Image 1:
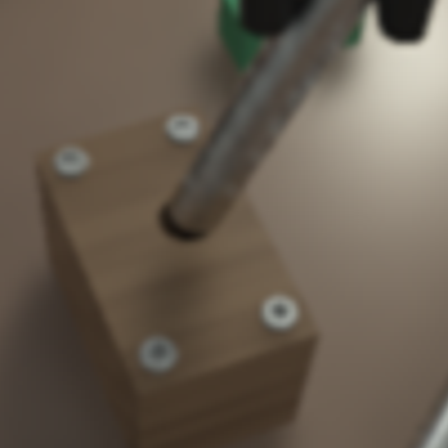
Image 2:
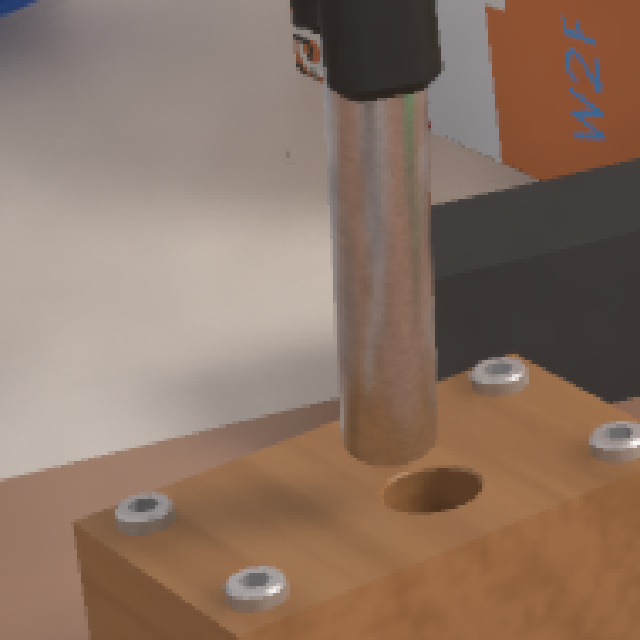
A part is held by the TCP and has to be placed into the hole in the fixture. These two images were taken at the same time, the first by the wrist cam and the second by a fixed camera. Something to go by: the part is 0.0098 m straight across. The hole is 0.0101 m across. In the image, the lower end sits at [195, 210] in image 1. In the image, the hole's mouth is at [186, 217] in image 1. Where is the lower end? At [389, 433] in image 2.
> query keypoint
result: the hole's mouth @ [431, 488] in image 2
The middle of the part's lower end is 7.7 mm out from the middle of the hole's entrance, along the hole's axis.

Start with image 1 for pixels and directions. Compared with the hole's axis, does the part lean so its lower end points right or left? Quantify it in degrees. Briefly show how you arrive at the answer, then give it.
Lower end at [195, 210]
50 mm back along its center line: [321, 15]
If it were straight, that would be at [209, 0]
The difference has a component of 113.7 px right
At about 7.24 px/mm, that's 113.7 / 7.24 = 15.7 mm
Its rear end leans asin(15.7 / 50) = 18° that way, so its lower end points left
Answer: 18° left

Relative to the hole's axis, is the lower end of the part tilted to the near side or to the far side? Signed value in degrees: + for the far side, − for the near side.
-2

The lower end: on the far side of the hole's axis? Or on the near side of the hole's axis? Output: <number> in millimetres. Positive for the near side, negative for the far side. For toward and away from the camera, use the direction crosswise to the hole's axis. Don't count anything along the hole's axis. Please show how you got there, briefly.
Image 1: lower end at [195, 210], hole at [186, 217]
Image 2: lower end at [389, 433], hole at [431, 488]
Let g be the gap along the axis, d the offset away from image 1's camera, and s the offset to the right in image 1
s ≈ 1.5 mm
In image 1 it looks 1.4 mm out along the axis: 0.58 g + 0.81 d - 0.01 s = 1.4
In image 2 it looks 6.1 mm out along the axis: 0.89 g + 0.04 d - 0.45 s = 6.1
Solving: g = 7.8 mm, d = -3.8 mm
Answer: 3.8
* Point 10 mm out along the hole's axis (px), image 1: [188, 184]
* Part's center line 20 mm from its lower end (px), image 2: [383, 285]
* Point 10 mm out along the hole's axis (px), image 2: [421, 400]
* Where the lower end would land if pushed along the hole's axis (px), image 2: [397, 501]
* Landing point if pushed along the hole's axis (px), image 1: [194, 235]

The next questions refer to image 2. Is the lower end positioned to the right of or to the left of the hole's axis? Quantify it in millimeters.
3.6 mm left

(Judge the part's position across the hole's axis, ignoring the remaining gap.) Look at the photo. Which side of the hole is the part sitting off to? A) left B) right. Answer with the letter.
A
